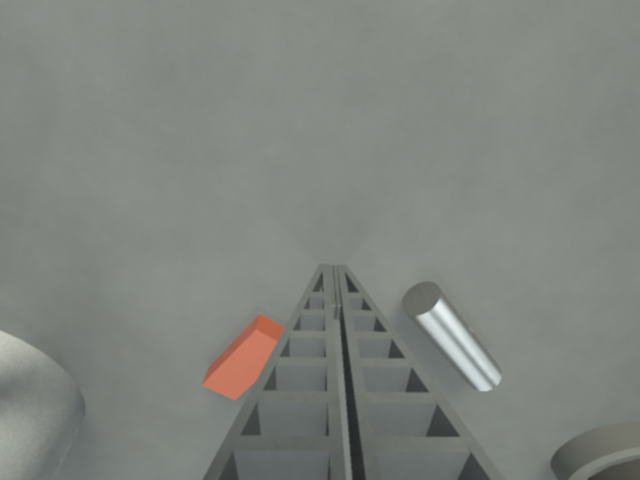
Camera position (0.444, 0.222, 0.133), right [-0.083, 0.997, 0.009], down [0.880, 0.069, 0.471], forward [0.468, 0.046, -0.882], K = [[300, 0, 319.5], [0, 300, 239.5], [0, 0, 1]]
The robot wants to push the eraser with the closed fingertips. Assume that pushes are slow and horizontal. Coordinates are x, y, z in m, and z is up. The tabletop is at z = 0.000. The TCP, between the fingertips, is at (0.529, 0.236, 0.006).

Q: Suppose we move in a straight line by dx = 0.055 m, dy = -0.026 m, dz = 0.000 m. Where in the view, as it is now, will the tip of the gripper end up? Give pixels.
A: (278, 345)

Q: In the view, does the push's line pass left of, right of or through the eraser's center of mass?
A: Right of it

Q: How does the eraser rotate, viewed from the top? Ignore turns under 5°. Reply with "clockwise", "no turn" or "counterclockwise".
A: clockwise

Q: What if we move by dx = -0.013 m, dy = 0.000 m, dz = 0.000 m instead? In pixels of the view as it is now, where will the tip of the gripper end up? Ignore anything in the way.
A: (335, 248)

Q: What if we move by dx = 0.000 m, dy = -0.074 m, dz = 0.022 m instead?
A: (163, 288)

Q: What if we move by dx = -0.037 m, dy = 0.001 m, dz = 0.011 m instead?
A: (346, 211)
